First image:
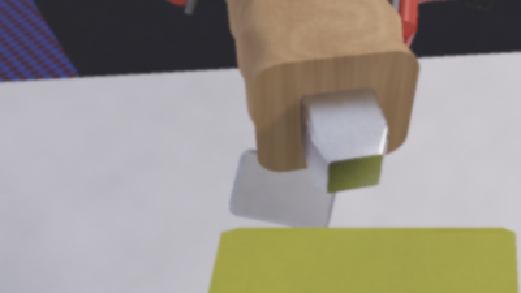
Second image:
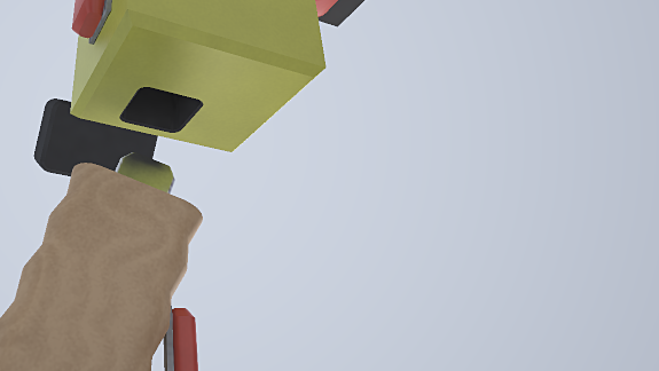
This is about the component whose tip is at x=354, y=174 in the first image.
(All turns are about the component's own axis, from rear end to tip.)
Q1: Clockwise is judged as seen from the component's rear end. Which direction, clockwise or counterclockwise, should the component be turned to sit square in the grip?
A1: Counterclockwise
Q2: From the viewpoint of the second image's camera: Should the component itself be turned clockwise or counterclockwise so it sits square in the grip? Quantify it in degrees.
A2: Counterclockwise, 12 degrees
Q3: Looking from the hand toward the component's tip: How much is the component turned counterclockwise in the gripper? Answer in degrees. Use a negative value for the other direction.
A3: -12
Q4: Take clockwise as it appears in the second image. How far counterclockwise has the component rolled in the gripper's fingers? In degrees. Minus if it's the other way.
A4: -12
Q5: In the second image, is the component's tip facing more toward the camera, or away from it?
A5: Away
